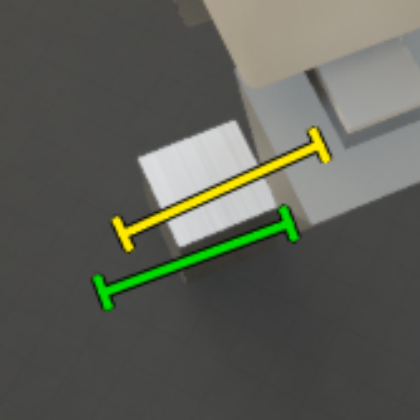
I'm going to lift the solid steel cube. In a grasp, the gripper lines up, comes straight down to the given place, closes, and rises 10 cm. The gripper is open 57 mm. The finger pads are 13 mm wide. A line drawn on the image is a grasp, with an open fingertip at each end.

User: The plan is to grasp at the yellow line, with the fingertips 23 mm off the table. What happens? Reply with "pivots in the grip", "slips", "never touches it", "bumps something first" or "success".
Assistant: success
